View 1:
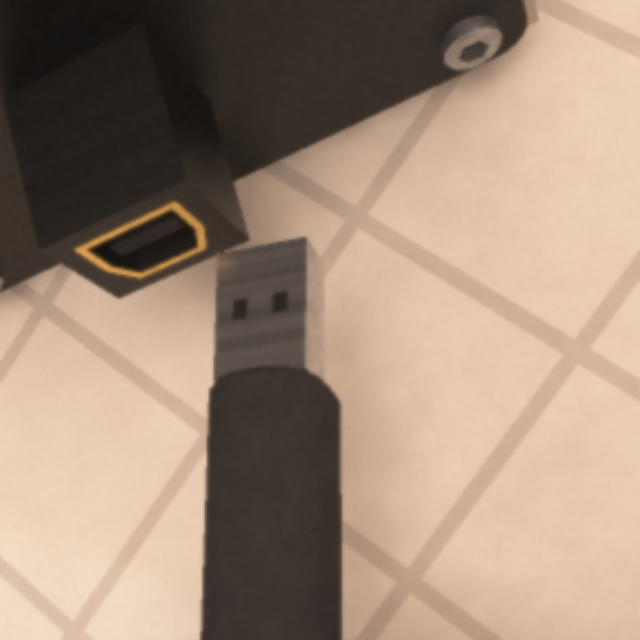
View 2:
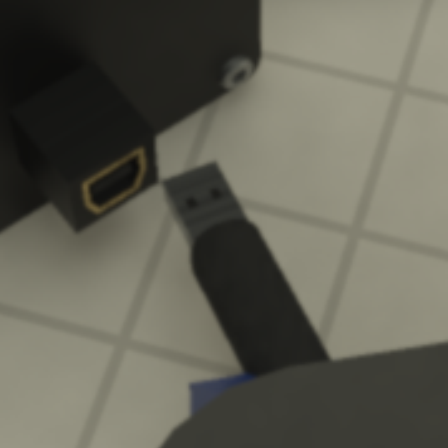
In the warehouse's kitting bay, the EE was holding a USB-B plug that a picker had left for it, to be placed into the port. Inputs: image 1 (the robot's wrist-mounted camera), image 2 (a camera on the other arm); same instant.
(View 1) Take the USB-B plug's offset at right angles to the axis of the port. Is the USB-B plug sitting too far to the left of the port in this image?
No

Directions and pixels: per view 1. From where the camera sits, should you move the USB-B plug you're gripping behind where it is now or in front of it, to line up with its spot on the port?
In front

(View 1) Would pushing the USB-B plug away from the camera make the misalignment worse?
Yes

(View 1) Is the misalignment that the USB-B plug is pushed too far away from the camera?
Yes

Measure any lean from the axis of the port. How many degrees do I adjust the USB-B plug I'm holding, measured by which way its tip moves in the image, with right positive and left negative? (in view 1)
-16°

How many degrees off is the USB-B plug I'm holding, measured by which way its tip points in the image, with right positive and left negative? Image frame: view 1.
16°

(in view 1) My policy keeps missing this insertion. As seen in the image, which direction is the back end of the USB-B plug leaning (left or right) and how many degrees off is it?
Left, 16 degrees

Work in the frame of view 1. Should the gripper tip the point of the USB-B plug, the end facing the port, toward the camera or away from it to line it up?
Toward the camera

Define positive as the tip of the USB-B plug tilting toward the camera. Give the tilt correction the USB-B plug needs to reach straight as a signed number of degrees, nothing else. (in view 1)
5

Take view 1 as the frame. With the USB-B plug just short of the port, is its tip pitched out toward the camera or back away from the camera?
Back away from the camera
